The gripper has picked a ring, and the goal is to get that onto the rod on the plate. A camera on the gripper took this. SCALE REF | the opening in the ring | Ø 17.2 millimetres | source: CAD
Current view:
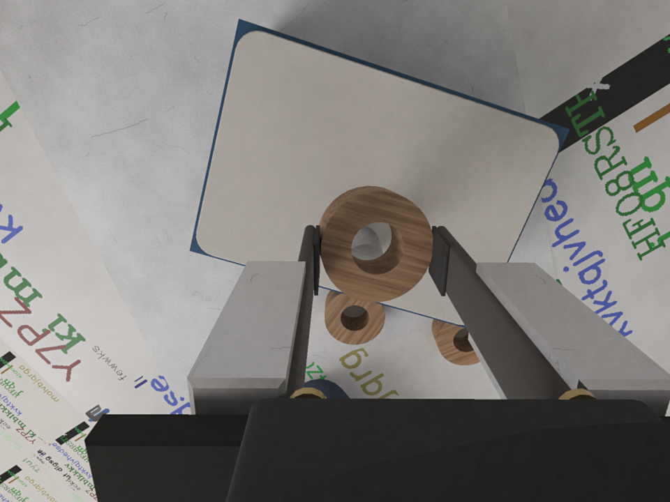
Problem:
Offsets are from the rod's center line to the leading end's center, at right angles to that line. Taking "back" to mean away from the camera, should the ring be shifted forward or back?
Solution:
back
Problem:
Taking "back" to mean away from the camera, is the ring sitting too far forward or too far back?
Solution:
too far forward
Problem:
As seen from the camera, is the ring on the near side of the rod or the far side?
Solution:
near
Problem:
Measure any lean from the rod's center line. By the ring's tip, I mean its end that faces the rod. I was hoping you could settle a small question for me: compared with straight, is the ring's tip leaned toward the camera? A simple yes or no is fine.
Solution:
No
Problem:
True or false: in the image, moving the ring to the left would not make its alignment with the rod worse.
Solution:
True
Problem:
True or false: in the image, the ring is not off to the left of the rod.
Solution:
True
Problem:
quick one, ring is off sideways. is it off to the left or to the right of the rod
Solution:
to the right
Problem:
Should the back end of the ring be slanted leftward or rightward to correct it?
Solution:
It should be slanted leftward.
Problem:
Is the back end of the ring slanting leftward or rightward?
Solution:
It slants rightward.
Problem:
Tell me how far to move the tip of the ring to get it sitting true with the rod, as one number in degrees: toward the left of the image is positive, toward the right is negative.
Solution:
-7°
